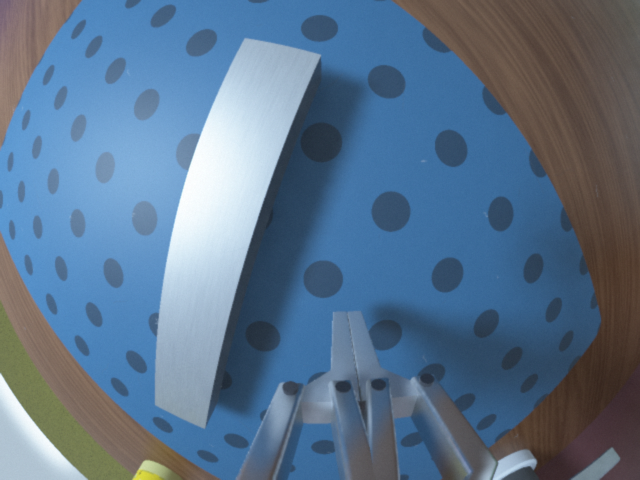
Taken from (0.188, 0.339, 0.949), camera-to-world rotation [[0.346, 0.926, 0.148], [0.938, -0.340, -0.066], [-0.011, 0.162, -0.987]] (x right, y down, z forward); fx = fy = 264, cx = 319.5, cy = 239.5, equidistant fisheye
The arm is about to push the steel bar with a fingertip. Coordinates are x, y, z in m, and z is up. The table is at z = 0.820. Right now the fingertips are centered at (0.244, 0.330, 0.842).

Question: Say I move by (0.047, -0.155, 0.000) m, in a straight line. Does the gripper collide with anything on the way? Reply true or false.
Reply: true

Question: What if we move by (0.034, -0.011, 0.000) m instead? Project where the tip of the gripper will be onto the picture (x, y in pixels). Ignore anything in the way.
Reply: (346, 381)

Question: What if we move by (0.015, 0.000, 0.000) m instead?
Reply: (356, 348)

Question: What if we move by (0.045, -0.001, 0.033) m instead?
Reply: (381, 436)

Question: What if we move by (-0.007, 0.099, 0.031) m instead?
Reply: (565, 245)
